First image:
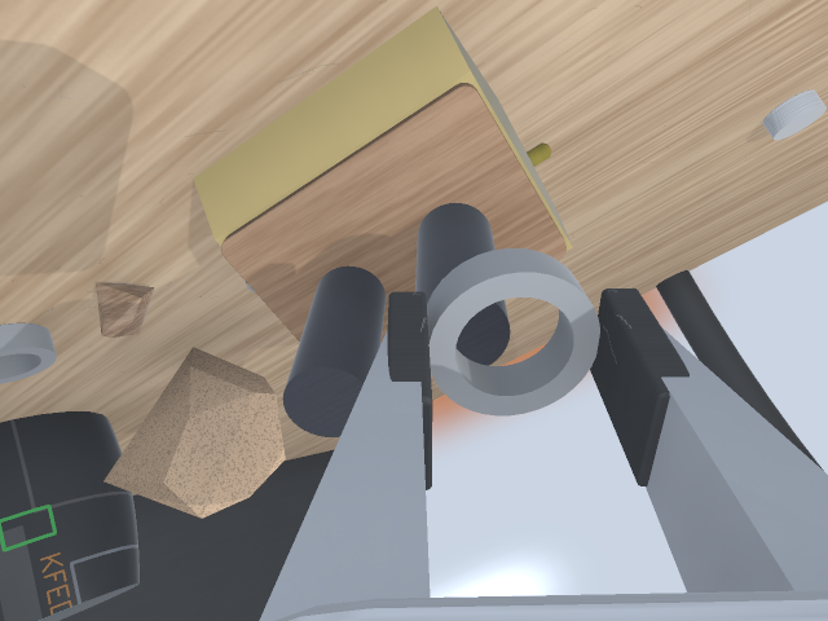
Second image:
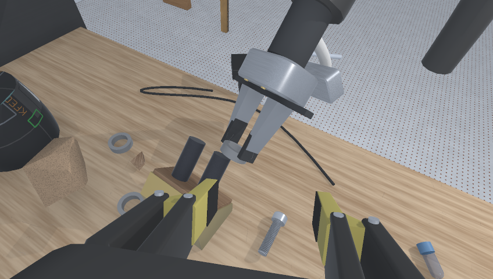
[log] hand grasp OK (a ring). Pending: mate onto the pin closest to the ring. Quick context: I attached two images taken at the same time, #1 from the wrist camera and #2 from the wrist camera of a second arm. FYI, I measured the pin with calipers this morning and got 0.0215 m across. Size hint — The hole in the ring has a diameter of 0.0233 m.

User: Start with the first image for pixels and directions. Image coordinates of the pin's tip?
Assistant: (461, 334)

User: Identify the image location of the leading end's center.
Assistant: (503, 320)

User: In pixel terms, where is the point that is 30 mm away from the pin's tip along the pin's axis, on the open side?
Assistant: (467, 425)

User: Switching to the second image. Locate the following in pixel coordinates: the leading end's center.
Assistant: (232, 155)

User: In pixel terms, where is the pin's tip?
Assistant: (222, 155)

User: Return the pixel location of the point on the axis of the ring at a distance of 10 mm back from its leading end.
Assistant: (237, 148)

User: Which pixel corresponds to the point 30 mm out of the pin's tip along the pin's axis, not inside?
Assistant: (234, 132)

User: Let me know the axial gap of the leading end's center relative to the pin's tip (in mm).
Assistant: 6

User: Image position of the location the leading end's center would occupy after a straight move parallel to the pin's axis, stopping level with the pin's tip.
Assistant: (230, 160)

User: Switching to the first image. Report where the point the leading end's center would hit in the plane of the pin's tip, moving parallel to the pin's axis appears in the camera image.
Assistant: (501, 306)

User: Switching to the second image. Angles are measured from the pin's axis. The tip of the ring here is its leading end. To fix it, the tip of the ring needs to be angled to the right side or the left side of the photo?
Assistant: It needs to be angled to the right side.

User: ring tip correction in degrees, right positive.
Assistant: 4

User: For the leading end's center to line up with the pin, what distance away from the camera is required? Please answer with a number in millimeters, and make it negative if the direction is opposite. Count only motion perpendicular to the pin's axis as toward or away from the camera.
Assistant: 2

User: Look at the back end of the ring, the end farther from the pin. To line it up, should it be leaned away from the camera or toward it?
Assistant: Away

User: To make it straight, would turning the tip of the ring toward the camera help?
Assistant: Yes

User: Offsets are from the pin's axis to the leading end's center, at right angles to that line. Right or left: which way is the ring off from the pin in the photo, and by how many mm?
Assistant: Right, 11 mm
